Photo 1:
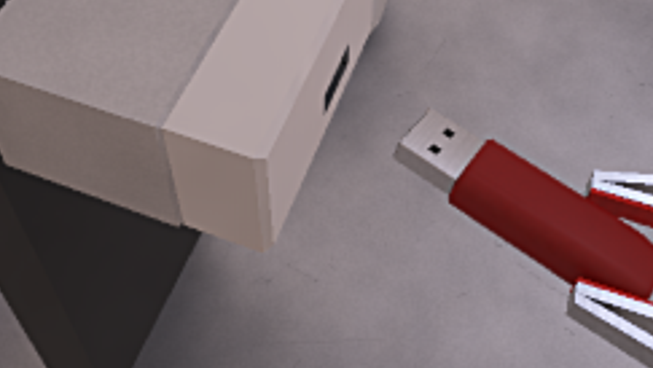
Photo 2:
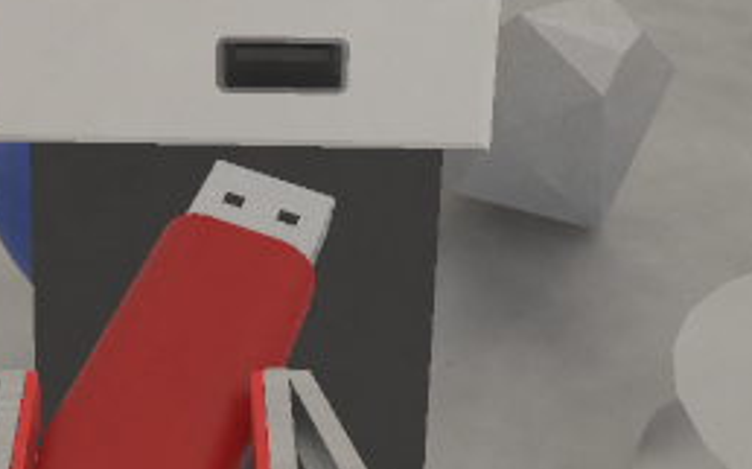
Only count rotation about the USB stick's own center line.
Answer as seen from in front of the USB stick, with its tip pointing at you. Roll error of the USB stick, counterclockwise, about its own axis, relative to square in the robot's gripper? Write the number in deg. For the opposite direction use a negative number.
10

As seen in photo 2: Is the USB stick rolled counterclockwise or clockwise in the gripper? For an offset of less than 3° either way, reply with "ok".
Clockwise

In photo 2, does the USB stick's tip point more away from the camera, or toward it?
Away
